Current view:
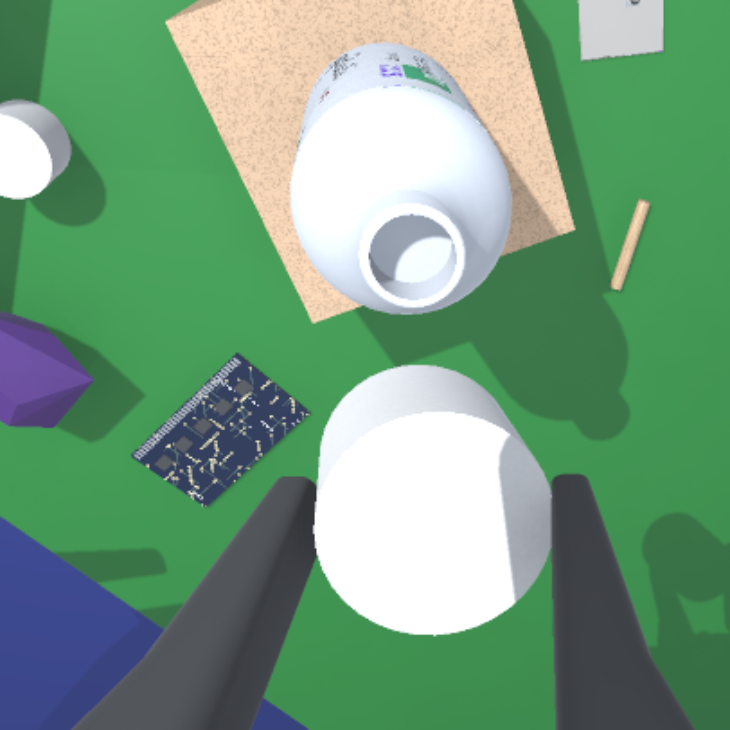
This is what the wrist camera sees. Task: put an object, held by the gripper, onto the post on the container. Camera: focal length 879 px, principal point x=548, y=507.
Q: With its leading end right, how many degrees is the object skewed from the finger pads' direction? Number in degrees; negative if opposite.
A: -11.8
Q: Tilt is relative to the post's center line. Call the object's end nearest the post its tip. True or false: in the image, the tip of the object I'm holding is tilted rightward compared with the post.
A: False
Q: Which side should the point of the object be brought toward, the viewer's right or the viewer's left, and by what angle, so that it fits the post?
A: The viewer's right, 2.7°
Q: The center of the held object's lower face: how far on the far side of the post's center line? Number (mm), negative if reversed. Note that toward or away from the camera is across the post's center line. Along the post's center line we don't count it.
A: 4.9
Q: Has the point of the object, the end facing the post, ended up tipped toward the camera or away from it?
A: Away from it
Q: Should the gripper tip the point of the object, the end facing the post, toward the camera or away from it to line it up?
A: Toward the camera
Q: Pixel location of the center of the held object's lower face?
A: x=419, y=460
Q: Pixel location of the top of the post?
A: x=413, y=258
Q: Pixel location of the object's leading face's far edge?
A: x=434, y=548
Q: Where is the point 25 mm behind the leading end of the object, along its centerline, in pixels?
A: x=435, y=521
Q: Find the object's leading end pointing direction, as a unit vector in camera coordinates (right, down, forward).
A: [-0.21, -0.35, 0.91]
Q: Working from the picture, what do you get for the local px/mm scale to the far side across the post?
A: 4.5
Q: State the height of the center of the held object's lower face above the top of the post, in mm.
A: 76.9 mm
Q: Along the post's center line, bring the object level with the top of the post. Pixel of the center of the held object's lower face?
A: x=396, y=282
